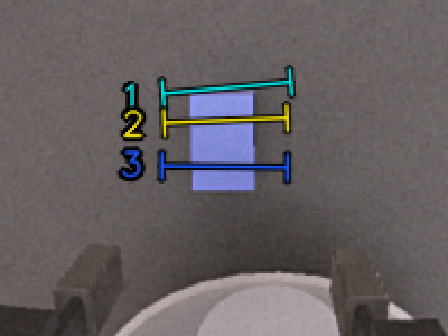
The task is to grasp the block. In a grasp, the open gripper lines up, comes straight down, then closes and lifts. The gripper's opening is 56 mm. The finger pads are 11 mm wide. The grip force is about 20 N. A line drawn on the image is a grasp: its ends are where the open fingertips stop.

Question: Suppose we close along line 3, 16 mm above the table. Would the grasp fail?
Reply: No
